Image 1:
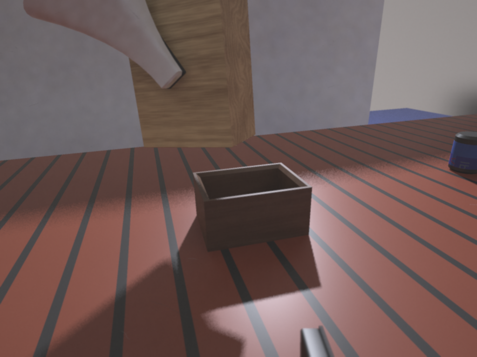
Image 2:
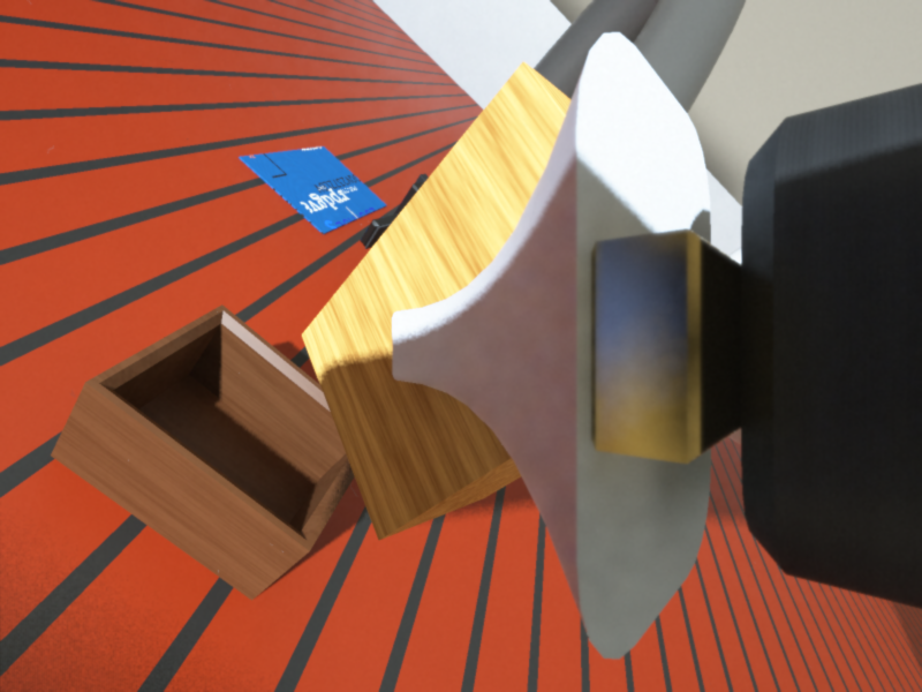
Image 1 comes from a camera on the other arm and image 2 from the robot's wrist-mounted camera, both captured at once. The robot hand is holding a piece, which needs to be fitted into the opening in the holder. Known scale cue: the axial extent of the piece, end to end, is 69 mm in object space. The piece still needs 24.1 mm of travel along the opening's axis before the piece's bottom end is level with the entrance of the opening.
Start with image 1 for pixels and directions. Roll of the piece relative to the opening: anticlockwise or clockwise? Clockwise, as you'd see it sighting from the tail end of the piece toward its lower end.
clockwise

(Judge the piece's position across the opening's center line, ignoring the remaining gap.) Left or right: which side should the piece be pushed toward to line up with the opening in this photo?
right

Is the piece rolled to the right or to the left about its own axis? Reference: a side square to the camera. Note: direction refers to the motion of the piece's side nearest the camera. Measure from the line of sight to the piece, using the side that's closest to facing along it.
left

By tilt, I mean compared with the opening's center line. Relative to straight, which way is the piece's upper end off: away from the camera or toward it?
Its upper end is off away from the camera.

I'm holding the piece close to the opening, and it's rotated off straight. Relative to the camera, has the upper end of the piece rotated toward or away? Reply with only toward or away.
away

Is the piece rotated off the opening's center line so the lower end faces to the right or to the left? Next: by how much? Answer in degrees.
3° right

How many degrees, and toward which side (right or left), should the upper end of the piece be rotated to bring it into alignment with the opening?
3° to the right

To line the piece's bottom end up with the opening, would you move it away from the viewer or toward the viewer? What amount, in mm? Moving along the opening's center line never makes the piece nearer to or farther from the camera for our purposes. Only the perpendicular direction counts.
5.9 mm away

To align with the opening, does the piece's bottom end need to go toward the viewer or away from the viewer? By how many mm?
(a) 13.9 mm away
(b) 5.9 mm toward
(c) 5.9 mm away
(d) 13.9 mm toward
c
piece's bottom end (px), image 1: (201, 140)
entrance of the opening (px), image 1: (248, 179)
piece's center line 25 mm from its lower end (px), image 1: (195, 89)
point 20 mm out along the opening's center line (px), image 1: (247, 144)
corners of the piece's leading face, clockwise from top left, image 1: (144, 147), (179, 136), (255, 134), (232, 147)
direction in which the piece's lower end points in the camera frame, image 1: [0.08, 0.95, 0.30]
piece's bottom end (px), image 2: (395, 420)
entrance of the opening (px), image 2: (260, 413)
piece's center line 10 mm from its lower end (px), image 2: (421, 398)
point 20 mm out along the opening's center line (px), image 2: (300, 363)
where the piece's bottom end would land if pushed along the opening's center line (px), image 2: (340, 472)
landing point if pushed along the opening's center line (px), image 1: (204, 185)
